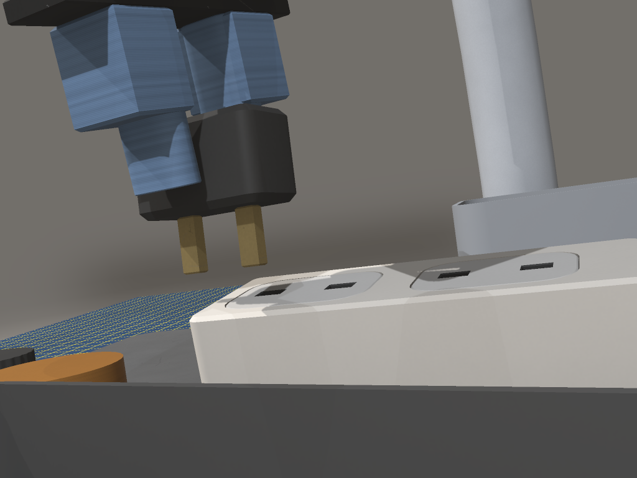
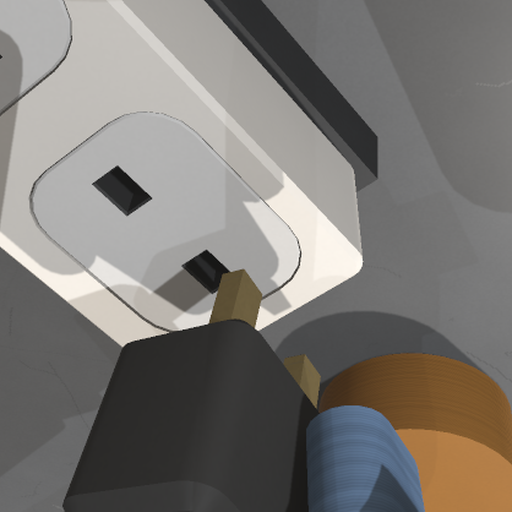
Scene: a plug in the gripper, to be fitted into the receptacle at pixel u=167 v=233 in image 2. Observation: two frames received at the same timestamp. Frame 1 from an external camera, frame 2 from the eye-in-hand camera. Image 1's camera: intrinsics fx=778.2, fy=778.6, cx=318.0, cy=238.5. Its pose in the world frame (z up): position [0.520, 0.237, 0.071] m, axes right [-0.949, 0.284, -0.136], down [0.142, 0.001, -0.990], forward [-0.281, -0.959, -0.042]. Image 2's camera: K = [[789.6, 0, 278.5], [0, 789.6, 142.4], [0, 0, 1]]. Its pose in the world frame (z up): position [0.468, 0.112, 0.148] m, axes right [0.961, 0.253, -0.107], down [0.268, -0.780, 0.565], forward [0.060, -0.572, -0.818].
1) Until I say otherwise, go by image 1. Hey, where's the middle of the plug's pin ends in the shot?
[224, 269]
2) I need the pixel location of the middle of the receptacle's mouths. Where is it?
[304, 289]
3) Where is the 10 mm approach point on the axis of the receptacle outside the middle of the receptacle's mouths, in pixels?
[299, 256]
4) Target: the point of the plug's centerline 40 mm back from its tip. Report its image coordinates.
[208, 134]
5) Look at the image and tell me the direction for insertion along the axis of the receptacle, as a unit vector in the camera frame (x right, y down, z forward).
[0.17, 0.98, 0.14]
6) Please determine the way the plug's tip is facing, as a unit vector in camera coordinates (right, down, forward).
[0.12, 0.99, -0.03]
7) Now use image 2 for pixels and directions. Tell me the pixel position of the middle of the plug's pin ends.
[274, 325]
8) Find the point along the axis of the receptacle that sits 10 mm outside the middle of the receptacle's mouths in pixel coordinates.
[158, 270]
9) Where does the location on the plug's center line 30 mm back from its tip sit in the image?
[240, 494]
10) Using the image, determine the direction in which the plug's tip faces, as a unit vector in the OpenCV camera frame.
[0.15, -0.60, 0.78]
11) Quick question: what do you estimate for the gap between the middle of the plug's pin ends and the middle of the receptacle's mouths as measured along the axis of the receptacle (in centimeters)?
0.97 cm
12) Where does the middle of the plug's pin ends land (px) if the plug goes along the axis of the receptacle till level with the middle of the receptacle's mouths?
[276, 286]
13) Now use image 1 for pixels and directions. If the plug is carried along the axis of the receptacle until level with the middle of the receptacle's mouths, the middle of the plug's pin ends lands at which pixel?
[230, 301]
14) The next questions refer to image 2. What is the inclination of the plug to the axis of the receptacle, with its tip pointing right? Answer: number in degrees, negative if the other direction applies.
6
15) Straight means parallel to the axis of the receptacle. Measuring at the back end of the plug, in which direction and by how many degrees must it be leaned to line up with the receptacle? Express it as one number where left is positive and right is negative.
-6°
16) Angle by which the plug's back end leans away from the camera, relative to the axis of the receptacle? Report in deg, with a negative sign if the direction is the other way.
8
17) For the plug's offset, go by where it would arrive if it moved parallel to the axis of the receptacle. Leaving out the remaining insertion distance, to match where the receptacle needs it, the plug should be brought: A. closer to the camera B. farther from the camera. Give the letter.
A
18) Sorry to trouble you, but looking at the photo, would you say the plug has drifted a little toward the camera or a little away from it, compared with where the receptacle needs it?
away
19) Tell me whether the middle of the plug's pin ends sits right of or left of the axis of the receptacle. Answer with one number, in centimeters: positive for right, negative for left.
2.02
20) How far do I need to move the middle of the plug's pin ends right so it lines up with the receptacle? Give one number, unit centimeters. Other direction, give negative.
-2.02
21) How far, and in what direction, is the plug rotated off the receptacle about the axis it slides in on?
12 degrees clockwise
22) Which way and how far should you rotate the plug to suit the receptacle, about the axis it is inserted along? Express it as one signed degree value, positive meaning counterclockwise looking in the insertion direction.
+12°
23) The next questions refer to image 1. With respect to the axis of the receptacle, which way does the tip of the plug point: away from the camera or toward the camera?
Toward
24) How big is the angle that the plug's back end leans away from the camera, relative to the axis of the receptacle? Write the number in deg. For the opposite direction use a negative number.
9
